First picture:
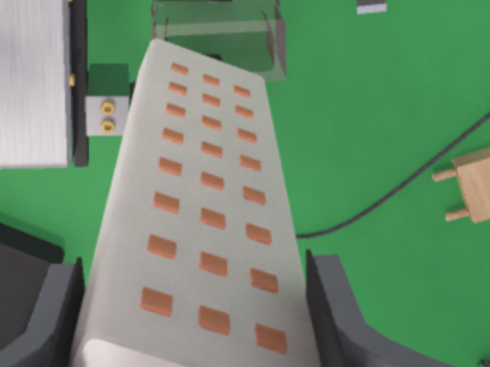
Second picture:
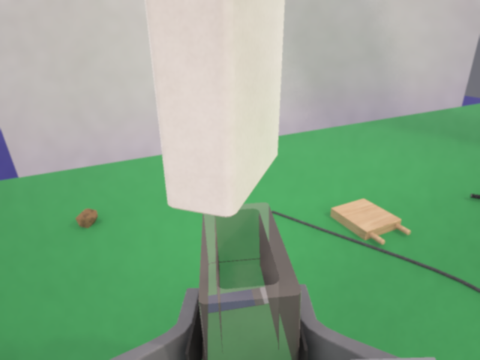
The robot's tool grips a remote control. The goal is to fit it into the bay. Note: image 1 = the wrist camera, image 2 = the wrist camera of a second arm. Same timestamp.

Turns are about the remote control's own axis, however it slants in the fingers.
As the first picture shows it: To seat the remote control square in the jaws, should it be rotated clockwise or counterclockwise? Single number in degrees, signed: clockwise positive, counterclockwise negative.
-24
